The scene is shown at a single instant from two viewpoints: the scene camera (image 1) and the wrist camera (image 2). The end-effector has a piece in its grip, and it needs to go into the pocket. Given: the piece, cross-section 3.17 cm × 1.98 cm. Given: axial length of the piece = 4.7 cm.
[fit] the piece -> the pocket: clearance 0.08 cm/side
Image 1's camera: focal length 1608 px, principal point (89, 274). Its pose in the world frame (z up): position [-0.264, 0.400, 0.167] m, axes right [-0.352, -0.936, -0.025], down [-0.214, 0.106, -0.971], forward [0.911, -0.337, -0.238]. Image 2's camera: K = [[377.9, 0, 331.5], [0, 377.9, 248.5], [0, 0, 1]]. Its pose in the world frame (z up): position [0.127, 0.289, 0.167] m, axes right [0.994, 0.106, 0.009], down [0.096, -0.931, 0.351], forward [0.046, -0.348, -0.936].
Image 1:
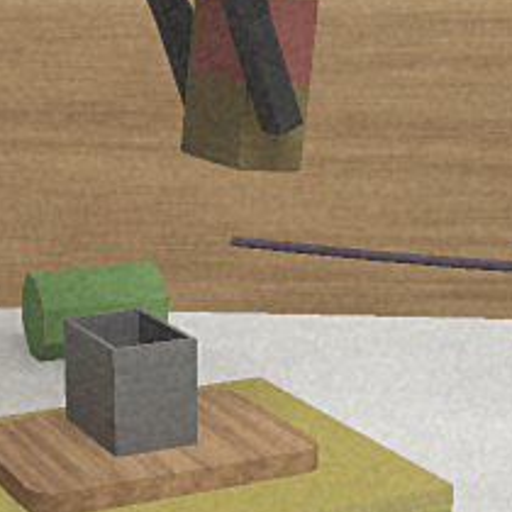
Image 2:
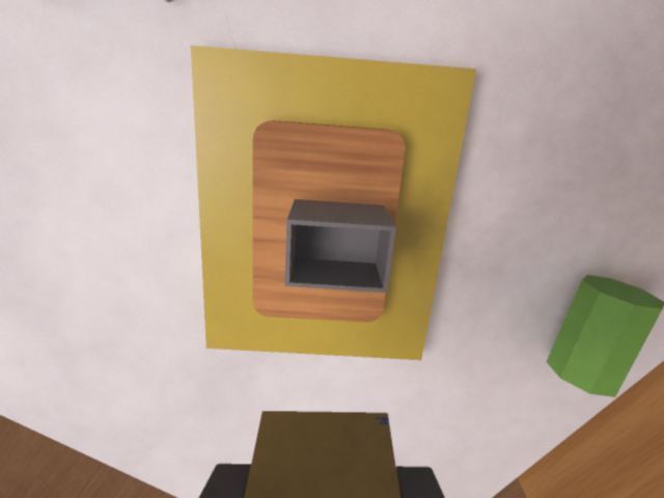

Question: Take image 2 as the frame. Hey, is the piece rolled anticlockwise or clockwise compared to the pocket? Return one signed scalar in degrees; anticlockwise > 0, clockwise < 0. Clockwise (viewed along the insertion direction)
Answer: 3
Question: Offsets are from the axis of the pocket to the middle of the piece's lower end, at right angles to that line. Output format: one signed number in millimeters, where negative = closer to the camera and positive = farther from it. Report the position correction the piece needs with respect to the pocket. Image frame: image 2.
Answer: -33.2
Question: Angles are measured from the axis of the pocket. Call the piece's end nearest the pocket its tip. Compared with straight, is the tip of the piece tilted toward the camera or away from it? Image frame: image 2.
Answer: The tip is tilted 6° toward the camera.
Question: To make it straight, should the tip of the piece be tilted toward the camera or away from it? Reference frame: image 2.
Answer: The tip should be tilted 6° away from the camera.
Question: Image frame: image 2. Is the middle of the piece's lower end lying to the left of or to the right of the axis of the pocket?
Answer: Left
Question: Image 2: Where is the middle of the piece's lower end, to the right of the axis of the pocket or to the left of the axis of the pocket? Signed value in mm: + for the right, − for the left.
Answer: -5.2
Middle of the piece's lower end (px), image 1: (239, 162)
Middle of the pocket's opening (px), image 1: (128, 328)
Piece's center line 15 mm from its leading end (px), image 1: (244, 108)
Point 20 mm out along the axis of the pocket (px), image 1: (126, 257)
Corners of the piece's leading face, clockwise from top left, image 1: (183, 153), (239, 154), (296, 171), (239, 171)
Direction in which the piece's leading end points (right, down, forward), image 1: [-0.08, 0.98, 0.20]
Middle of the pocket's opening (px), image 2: (338, 257)
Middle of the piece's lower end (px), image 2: (324, 435)
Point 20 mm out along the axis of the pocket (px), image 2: (340, 282)
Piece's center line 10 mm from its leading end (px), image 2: (323, 472)
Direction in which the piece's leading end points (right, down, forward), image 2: [0.01, -0.45, 0.89]
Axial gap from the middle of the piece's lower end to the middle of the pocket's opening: 43.9 mm
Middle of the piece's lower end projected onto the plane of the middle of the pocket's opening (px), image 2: (325, 340)
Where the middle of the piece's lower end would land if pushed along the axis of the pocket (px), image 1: (239, 315)
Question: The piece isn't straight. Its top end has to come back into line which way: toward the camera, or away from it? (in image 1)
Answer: toward
